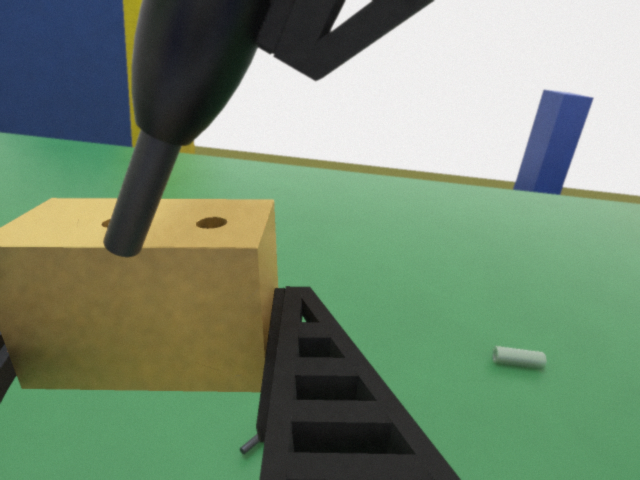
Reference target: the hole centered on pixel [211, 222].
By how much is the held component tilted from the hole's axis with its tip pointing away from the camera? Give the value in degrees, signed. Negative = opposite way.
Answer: 13

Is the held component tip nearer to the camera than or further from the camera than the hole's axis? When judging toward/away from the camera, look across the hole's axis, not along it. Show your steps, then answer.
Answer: Tip at (122, 246), hole at (211, 222)
Gap along the axis ≈ 3.9 mm
Pushed straight in, it lands at (128, 276)
Its miss has a component of 41.5 px nearer to the camera
Scale that way ≈ 3.08 px/mm
Offset = 41.5 / 3.08 = 13.5 mm
Answer: Nearer

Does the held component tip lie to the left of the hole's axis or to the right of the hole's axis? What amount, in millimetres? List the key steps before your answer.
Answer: Tip at (122, 246), hole at (211, 222)
Gap along the axis ≈ 3.9 mm
Pushed straight in, it lands at (128, 276)
Its miss has a component of 89.0 px to the left
Scale that way ≈ 7.91 px/mm
Offset = 89.0 / 7.91 = 11.3 mm
Answer: Left, 11.3 mm
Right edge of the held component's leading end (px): (140, 249)
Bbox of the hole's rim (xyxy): [195, 216, 227, 228]
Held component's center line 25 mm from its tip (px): (201, 28)
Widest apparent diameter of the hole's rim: 32 px
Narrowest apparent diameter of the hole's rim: 11 px
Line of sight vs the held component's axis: 55 degrees
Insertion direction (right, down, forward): [0.00, 0.91, 0.42]
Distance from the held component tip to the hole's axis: 17.6 mm
